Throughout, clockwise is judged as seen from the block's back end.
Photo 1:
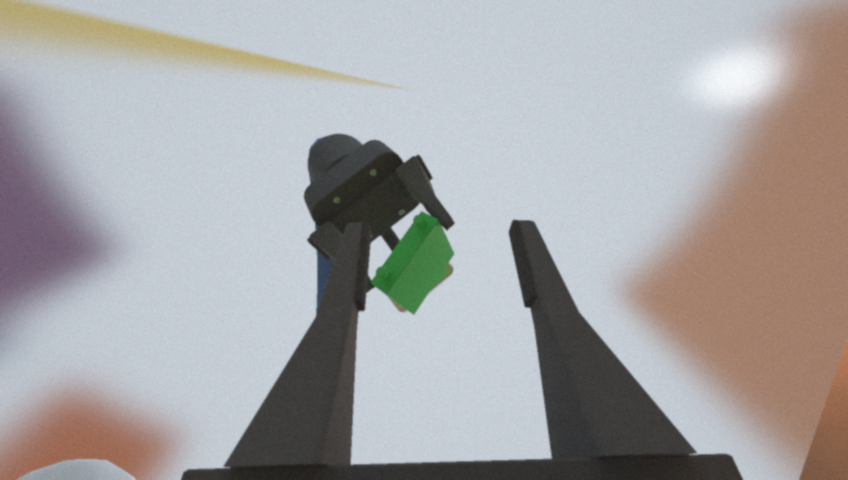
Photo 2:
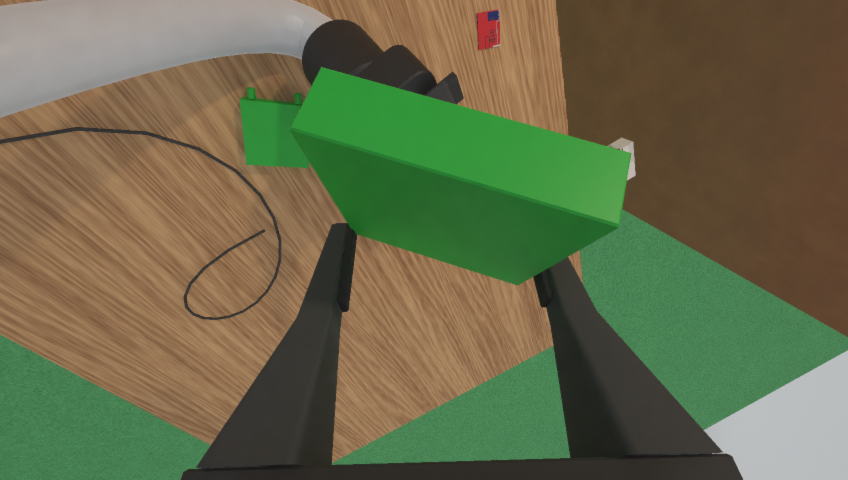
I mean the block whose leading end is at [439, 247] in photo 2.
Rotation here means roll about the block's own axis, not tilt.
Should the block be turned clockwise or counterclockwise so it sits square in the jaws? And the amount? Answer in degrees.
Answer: Counterclockwise, 19 degrees
